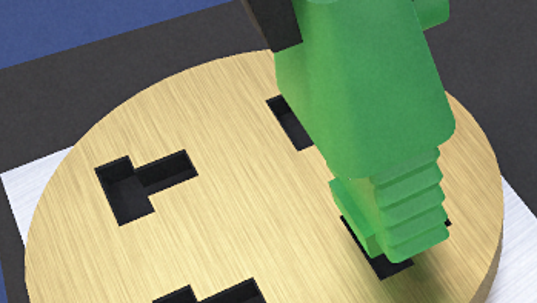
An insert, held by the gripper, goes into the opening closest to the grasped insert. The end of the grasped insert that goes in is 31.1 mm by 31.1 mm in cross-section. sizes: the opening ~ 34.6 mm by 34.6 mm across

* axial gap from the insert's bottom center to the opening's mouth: 8.5 mm
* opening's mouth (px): [401, 228]

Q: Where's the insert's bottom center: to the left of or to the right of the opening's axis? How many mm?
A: left, 3.3 mm

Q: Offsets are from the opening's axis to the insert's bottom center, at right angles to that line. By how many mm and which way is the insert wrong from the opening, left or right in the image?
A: 3.3 mm left
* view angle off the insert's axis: 41 degrees
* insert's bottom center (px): [389, 215]
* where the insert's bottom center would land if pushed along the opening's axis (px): [392, 229]
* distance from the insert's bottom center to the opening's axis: 3.3 mm
